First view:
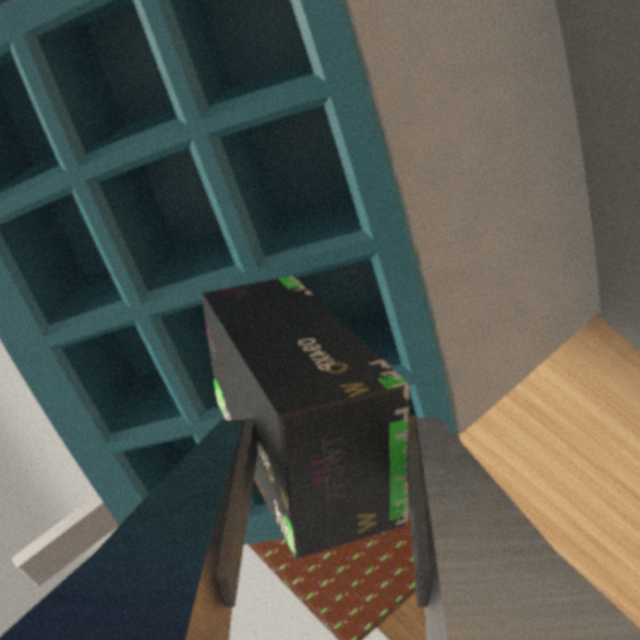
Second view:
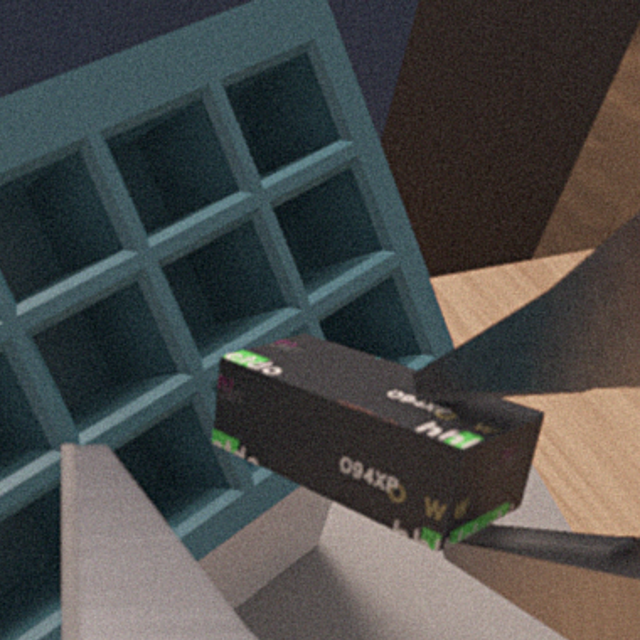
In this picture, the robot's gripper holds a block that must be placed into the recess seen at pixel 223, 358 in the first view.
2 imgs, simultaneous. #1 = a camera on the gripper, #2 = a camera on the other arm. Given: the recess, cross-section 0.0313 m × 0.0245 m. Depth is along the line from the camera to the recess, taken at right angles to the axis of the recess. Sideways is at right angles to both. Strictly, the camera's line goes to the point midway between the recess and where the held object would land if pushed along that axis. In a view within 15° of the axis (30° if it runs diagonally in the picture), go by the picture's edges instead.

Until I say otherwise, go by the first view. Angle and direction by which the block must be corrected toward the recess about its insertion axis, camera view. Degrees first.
14.9° counterclockwise
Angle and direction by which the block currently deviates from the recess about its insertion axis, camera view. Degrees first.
14.9° clockwise
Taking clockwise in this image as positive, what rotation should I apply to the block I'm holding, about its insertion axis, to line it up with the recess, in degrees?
-14.9°
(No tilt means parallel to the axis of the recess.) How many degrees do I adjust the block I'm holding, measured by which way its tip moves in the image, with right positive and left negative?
19.7°
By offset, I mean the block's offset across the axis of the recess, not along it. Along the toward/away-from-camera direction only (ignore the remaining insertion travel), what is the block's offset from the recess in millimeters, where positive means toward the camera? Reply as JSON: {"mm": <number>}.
{"mm": 22.8}
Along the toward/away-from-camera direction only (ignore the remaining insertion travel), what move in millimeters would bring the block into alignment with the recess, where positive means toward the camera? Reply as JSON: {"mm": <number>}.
{"mm": -22.8}
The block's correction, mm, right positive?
-5.6 mm
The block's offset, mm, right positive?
5.6 mm
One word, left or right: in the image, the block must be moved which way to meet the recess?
left
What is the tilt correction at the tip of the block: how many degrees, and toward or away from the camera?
14.7° toward the camera
